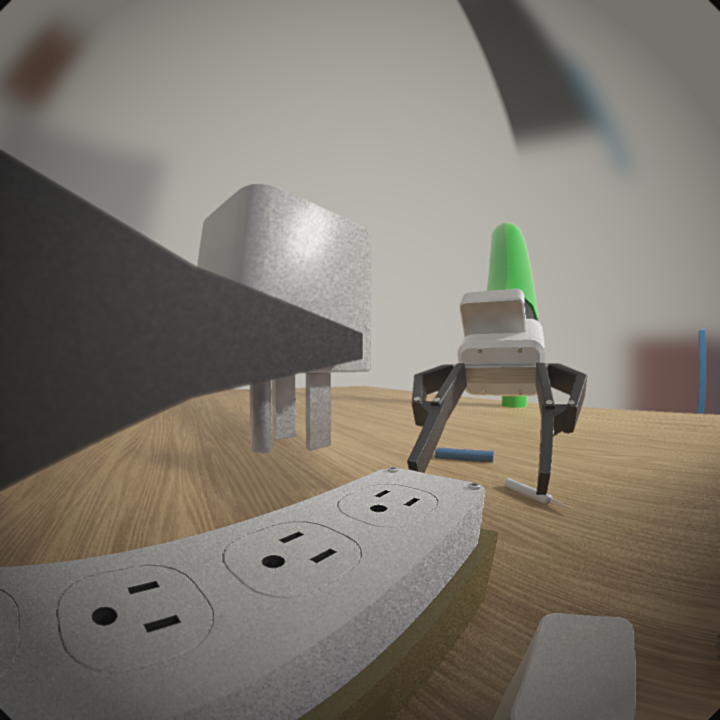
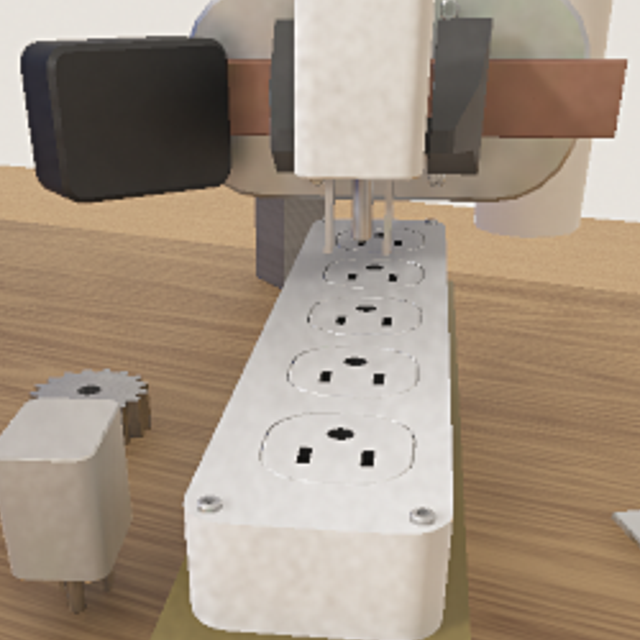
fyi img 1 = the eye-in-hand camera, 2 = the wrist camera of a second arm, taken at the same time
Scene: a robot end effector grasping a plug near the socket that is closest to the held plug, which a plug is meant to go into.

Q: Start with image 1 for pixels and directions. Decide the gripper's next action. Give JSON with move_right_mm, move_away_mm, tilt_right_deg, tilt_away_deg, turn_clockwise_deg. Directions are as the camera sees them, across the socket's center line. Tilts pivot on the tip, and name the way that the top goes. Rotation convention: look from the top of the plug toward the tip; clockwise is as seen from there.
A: {"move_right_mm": 0.2, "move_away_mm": -0.3, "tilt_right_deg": 0, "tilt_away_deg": 0, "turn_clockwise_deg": 0}

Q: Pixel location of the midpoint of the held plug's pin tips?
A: (283, 446)

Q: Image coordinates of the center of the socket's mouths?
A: (291, 553)

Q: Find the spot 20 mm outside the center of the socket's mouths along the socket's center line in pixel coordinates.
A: (286, 484)

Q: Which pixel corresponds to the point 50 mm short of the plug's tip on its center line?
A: (288, 232)

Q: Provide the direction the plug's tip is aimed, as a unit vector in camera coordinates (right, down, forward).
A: [-0.01, 1.00, -0.01]

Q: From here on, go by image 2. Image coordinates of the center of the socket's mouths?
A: (353, 370)

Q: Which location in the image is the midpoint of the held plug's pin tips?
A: (359, 245)

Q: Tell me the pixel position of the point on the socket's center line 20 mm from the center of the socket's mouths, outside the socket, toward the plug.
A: (356, 287)

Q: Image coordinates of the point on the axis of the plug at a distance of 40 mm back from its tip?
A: (366, 40)

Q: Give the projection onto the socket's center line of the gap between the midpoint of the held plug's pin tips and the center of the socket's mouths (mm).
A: 29 mm

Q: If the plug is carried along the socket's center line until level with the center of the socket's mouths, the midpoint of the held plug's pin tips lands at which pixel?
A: (355, 370)

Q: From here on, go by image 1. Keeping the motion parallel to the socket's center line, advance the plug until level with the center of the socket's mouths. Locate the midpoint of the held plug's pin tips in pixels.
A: (290, 552)
